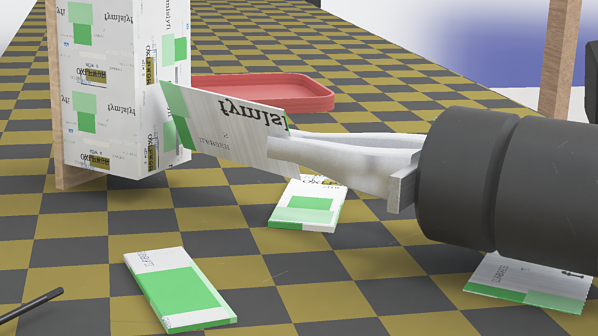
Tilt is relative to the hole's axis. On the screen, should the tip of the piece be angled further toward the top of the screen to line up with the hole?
No
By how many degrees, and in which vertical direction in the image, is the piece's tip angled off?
4° up
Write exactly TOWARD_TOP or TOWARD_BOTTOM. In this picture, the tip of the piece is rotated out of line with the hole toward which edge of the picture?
TOWARD_TOP
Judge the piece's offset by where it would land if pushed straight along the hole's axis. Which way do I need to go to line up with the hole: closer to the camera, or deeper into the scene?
Deeper into the scene.
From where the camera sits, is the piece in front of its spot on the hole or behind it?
in front
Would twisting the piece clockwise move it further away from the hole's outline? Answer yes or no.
No
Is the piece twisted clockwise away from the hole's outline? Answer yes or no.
No
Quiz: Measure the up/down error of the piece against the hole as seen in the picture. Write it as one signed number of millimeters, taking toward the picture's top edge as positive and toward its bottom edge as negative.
-2.2 mm
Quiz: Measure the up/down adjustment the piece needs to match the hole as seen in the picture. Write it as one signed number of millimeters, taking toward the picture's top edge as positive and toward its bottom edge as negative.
+2.2 mm
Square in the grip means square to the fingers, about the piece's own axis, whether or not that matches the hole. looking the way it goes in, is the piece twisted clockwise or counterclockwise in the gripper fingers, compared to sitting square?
counterclockwise
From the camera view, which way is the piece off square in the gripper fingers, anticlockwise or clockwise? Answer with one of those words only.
anticlockwise
